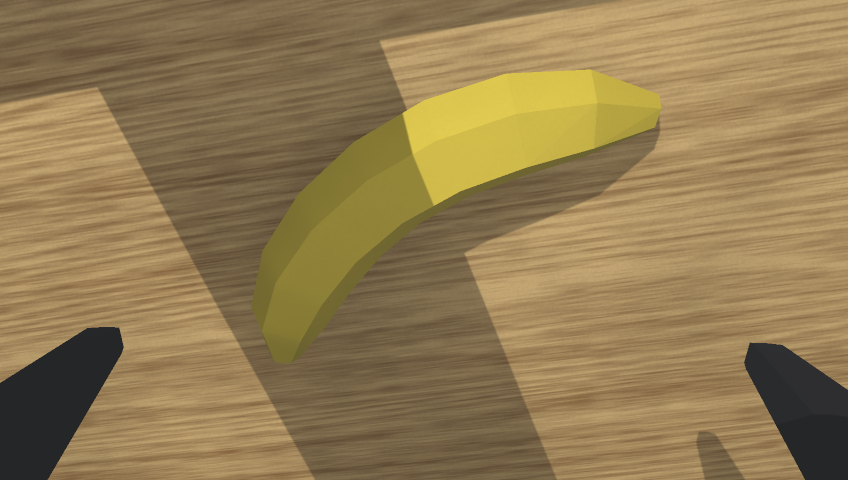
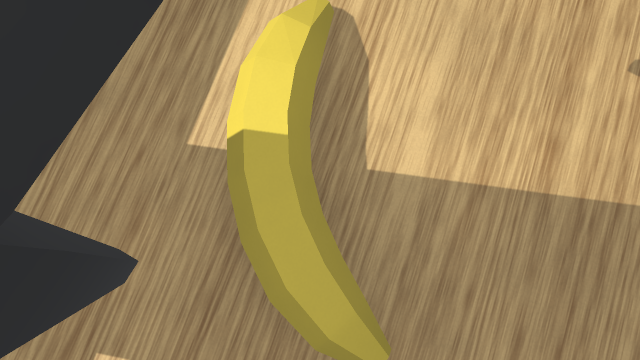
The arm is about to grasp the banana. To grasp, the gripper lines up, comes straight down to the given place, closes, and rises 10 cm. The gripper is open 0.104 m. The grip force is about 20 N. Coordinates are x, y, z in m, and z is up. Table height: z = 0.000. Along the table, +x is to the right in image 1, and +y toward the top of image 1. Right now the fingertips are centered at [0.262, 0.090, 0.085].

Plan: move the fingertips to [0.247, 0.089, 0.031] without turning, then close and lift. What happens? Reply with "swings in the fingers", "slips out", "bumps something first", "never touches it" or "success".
never touches it
